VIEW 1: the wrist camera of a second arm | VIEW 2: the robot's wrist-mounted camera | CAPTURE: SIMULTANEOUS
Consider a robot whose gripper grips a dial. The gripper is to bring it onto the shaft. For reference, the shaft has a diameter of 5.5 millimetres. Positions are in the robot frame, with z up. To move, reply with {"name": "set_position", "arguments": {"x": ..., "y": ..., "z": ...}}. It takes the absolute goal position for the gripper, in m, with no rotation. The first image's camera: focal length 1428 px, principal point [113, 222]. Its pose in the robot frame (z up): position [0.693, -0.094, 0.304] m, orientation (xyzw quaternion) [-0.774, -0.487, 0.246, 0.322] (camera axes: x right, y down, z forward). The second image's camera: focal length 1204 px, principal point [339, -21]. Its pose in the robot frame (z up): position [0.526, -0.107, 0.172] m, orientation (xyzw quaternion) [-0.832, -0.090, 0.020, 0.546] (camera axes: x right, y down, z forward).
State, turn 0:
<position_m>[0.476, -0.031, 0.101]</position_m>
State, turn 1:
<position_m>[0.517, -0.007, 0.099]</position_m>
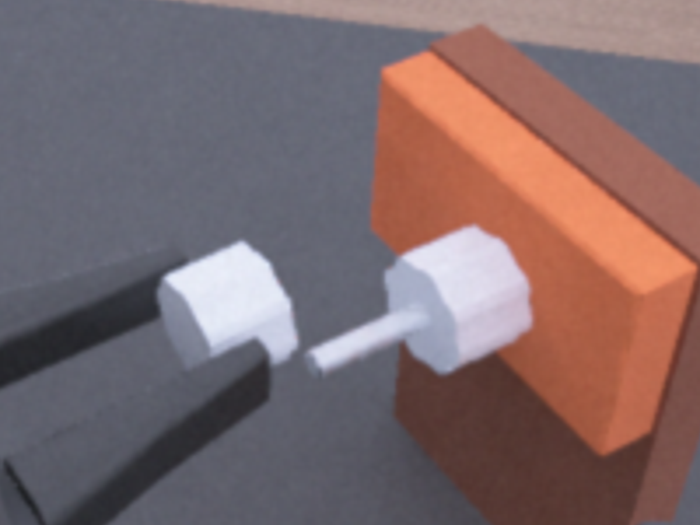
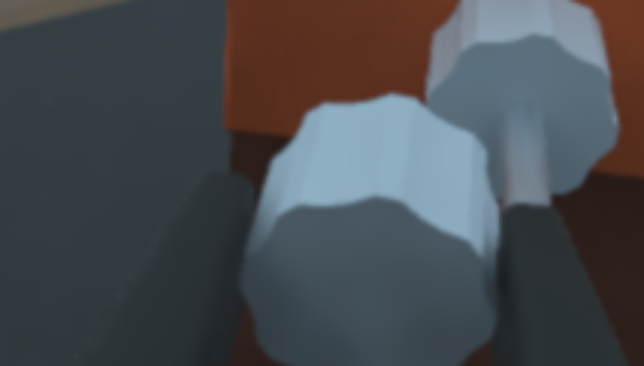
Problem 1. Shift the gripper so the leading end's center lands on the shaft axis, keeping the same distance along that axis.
{"name": "set_position", "arguments": {"x": 0.533, "y": -0.006, "z": 0.095}}
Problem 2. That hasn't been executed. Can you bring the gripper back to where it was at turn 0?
{"name": "set_position", "arguments": {"x": 0.476, "y": -0.031, "z": 0.101}}
